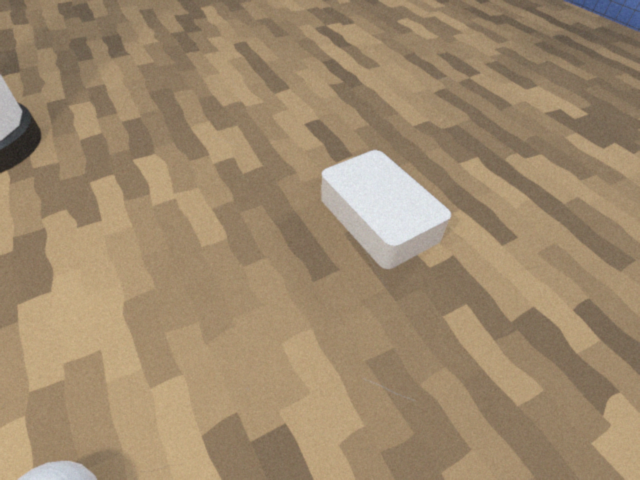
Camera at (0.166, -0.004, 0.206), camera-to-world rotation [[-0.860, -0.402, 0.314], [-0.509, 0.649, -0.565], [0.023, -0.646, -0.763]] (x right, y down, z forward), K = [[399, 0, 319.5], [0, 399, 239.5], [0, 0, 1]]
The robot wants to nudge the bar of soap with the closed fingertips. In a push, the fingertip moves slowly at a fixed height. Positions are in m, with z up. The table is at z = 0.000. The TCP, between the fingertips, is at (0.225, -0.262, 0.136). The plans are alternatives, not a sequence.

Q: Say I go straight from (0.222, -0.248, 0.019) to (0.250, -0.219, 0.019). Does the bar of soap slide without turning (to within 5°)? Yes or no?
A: No

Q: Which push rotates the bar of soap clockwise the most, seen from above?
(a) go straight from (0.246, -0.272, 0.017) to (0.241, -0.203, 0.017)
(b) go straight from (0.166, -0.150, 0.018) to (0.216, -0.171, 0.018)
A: (b)
